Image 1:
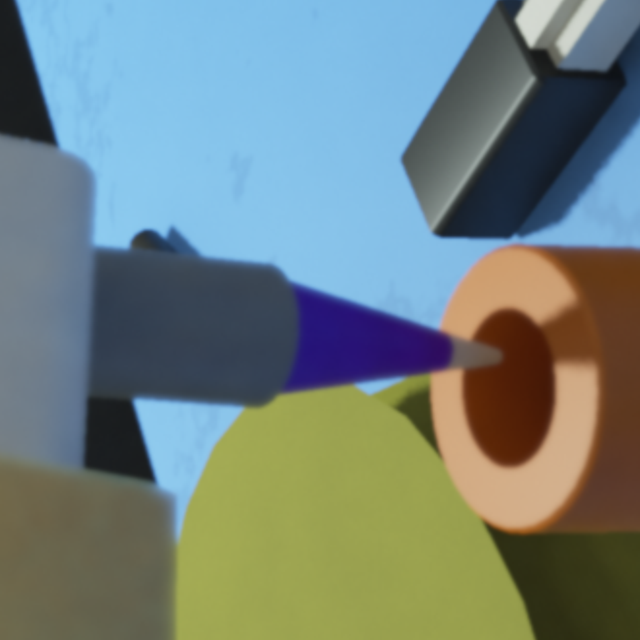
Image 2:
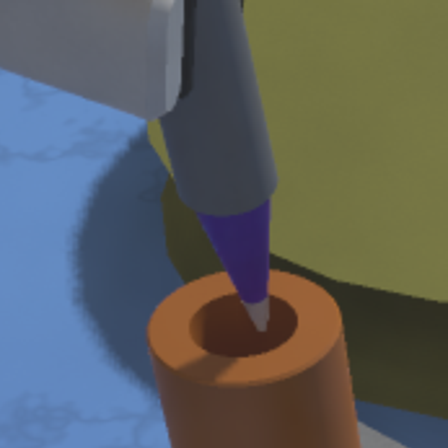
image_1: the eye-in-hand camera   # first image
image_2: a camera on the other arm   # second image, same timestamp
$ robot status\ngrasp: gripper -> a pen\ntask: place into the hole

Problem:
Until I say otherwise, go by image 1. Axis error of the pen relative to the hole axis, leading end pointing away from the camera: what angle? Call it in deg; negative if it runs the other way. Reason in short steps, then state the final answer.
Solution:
Leading end at (497, 356)
30 mm back along its center line: (150, 325)
If it were straight, that would be at (135, 353)
The difference has a component of 12.2 px closer to the camera
At about 4.84 px/mm, that's 12.2 / 4.84 = 2.5 mm
Its rear end leans asin(2.5 / 30) = 5° that way, so its leading end points farther from the camera
Answer: 5
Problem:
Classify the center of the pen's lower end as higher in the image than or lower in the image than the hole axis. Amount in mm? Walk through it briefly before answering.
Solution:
Leading end at (497, 356), hole at (506, 387)
Gap along the axis ≈ 0.2 mm
Pushed straight in, it lands at (499, 356)
Its miss has a component of 31.0 px up in the image
Scale that way ≈ 12.77 px/mm
Offset = 31.0 / 12.77 = 2.4 mm
Answer: Higher, 2.4 mm
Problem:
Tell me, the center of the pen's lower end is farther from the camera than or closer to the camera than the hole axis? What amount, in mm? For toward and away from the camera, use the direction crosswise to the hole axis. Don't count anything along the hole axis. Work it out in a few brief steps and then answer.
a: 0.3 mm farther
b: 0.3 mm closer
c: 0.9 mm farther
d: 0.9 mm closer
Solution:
Image 1: leading end at (497, 356), hole at (506, 387)
Image 2: leading end at (262, 328), hole at (243, 324)
Let g be the gap along the axis, d the offset away from image 1's camera, and s the offset downward in image 1
s ≈ -2.4 mm
In image 1 it looks 0.7 mm out along the axis: 0.84 g + 0.55 d + 0.01 s = 0.7
In image 2 it looks 2.0 mm across the axis (right is positive): 0.87 d - 0.49 s = 2.0
Solving: g = 0.2 mm, d = 0.9 mm
Answer: c
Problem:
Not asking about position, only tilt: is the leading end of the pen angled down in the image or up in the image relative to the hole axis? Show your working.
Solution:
Leading end at (497, 356)
30 mm back along its center line: (150, 325)
If it were straight, that would be at (135, 353)
The difference has a component of 27.1 px up in the image
At about 13.53 px/mm, that's 27.1 / 13.53 = 2.0 mm
Its rear end leans asin(2.0 / 30) = 4° that way, so its leading end points down in the image
Answer: Down
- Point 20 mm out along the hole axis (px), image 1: (268, 386)
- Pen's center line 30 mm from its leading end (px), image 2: (211, 113)
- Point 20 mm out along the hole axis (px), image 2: (214, 173)
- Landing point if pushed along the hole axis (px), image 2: (262, 330)
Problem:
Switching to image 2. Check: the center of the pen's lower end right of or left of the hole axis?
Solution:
Right
